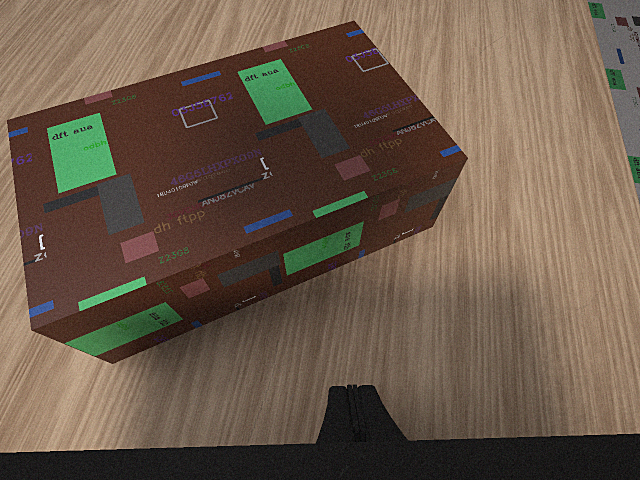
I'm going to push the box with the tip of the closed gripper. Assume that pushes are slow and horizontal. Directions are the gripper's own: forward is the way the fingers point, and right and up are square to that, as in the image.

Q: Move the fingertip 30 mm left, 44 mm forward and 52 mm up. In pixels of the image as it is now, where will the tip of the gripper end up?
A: [257, 199]

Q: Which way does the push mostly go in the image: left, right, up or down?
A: up

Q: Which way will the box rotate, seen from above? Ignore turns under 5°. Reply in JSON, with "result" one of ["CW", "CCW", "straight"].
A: {"result": "straight"}

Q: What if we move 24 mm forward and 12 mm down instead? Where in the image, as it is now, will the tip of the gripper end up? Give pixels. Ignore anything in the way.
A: [345, 384]

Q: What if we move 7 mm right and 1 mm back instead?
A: [377, 397]

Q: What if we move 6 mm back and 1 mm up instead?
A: [354, 405]

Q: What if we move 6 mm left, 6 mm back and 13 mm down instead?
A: [332, 448]

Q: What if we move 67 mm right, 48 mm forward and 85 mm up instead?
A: [521, 103]

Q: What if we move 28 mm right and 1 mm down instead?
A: [448, 395]

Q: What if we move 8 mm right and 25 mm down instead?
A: [377, 468]
